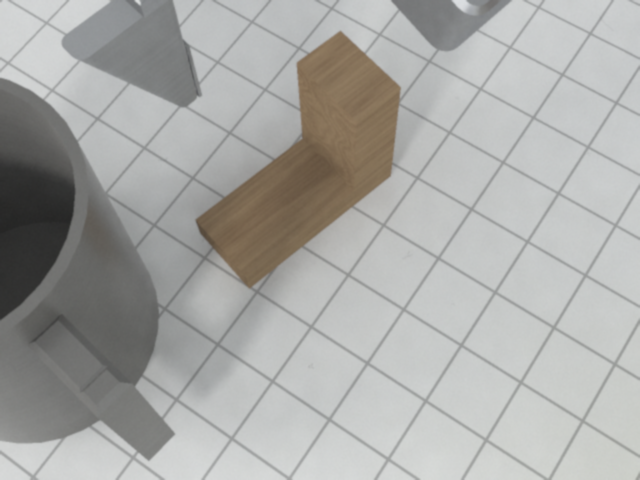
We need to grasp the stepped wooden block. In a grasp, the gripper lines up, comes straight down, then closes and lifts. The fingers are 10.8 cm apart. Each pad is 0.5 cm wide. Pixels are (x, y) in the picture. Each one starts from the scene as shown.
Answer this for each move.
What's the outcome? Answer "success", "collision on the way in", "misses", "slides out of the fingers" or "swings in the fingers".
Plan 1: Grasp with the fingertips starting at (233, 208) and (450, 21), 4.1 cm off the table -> success
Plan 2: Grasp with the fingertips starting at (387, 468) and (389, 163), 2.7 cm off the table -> collision on the way in
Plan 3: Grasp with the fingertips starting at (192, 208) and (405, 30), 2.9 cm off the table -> collision on the way in
